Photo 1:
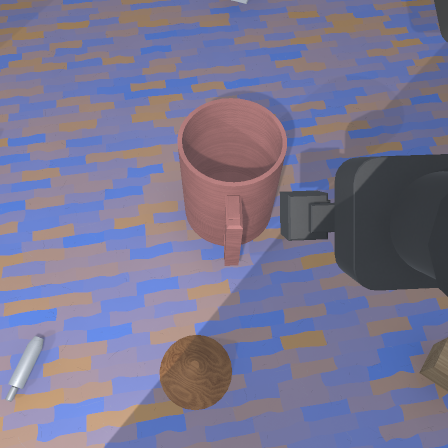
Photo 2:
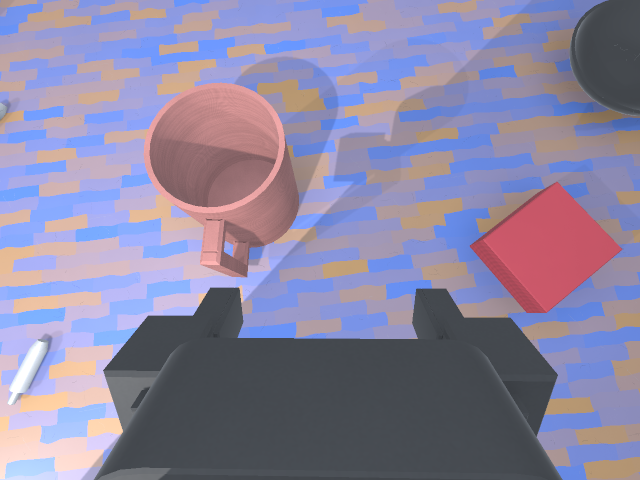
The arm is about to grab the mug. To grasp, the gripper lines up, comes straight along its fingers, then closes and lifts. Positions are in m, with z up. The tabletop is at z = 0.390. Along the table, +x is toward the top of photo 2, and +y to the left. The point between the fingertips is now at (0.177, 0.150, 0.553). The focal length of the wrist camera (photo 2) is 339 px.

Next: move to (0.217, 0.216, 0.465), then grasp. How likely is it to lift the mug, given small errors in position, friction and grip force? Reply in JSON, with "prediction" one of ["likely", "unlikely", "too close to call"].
{"prediction": "likely"}

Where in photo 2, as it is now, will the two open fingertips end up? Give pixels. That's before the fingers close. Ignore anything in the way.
(176, 244) and (272, 244)

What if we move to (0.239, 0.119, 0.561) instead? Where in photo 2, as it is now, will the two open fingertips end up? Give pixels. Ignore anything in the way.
(326, 135) and (493, 134)

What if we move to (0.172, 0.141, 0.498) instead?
(285, 316) and (405, 317)

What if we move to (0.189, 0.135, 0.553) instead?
(284, 271) and (453, 272)

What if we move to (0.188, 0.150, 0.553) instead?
(243, 275) and (412, 276)
